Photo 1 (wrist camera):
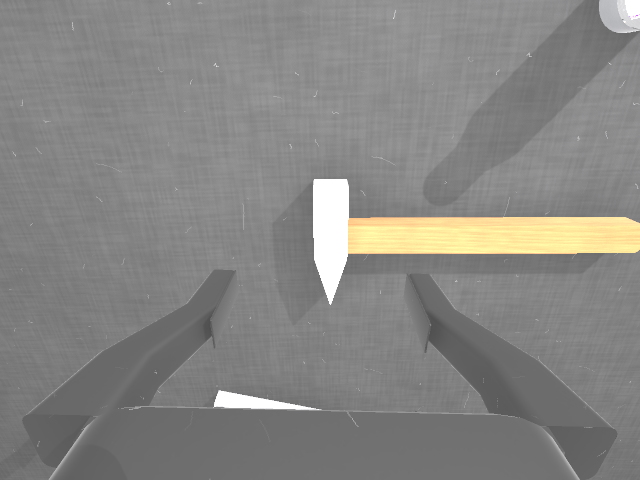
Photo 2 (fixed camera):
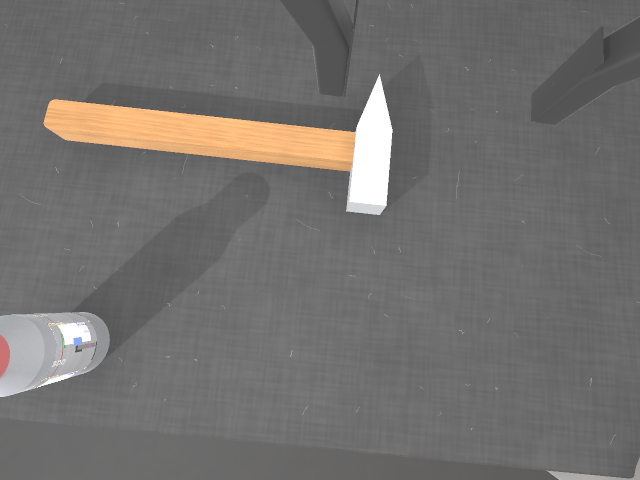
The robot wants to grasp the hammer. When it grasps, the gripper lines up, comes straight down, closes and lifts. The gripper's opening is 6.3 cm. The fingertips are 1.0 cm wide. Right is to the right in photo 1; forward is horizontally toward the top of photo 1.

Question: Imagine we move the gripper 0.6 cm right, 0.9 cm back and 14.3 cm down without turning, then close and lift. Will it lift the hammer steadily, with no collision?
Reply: Yes.

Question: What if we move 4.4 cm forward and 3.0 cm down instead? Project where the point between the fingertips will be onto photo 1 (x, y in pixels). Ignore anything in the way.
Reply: (322, 149)

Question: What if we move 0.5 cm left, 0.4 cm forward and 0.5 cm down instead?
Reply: (309, 269)

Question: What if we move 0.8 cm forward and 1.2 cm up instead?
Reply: (320, 282)

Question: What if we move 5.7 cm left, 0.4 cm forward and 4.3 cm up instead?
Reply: (97, 358)

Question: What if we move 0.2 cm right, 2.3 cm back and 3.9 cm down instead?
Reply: (325, 282)

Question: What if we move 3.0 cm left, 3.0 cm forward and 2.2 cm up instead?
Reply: (211, 231)

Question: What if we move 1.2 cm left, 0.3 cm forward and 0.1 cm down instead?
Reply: (290, 275)

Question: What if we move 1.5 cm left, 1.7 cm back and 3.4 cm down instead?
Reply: (291, 276)
